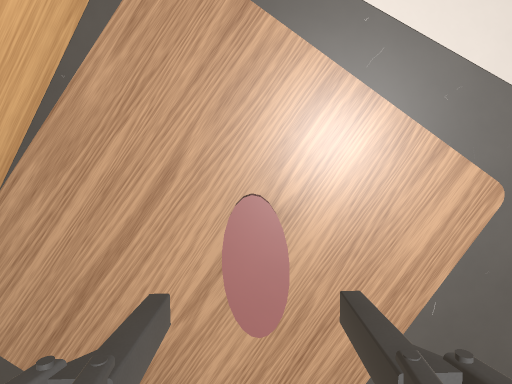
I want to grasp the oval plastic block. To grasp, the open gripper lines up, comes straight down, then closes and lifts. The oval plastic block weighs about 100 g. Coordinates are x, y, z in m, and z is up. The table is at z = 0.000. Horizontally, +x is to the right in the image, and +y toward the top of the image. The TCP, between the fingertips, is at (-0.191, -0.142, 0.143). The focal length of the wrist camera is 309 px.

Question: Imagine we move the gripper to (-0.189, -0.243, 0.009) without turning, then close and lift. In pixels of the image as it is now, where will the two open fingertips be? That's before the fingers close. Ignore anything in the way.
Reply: (213, 350) and (299, 348)

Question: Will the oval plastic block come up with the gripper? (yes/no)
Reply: no
